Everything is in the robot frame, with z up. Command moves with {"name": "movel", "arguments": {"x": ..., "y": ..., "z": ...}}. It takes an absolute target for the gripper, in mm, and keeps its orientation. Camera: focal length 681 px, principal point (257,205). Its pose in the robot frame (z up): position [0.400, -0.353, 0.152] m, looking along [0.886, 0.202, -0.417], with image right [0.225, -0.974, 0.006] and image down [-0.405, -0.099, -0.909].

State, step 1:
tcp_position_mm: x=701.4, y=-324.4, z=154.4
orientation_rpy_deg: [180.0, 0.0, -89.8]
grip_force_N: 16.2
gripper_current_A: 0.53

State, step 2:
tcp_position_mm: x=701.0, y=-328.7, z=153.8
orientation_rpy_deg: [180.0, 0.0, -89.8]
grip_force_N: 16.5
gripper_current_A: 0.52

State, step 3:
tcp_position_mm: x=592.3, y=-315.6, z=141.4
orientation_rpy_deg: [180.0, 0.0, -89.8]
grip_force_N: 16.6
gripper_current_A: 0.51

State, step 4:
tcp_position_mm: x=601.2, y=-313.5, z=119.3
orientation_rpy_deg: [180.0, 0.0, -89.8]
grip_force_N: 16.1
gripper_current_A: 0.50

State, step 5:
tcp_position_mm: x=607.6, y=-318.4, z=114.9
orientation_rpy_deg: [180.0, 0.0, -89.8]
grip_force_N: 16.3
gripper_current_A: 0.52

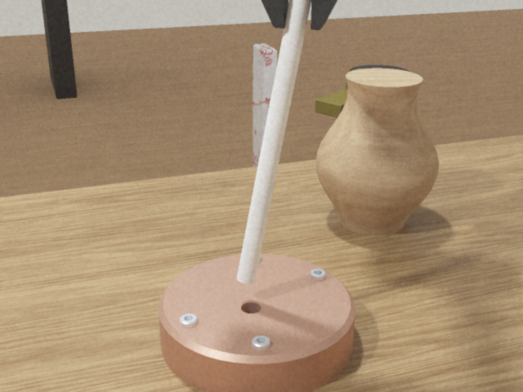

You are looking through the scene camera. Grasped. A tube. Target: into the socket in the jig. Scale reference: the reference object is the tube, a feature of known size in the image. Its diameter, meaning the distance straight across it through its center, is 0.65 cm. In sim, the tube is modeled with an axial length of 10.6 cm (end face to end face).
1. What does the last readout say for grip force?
16.3 N
